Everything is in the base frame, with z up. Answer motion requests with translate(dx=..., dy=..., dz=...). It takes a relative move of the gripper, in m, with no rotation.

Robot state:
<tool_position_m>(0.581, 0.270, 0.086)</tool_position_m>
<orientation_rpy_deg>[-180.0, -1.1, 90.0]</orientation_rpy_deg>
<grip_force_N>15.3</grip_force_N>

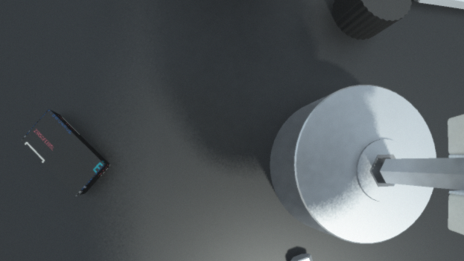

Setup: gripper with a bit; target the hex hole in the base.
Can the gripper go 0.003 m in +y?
translate(dx=0.000, dy=0.003, dz=0.000)
